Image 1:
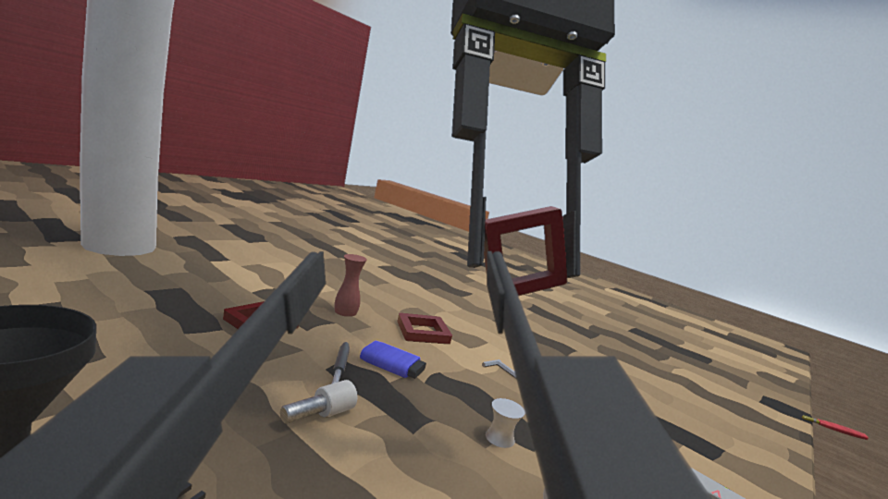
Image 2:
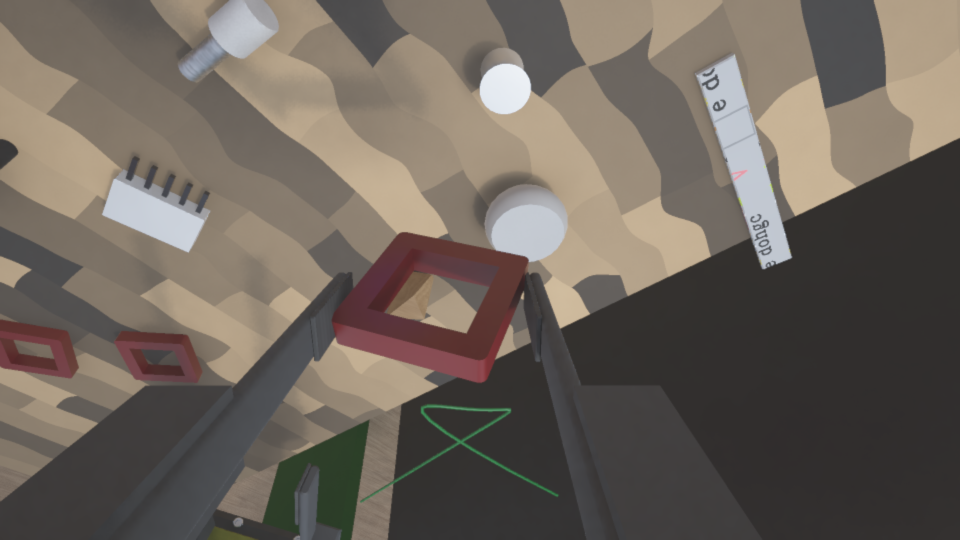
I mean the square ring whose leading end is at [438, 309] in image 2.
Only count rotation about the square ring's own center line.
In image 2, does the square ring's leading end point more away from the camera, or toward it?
Away

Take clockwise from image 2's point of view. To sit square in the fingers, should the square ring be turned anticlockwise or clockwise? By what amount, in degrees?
Anticlockwise, 19°

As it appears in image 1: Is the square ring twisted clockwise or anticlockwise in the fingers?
Anticlockwise
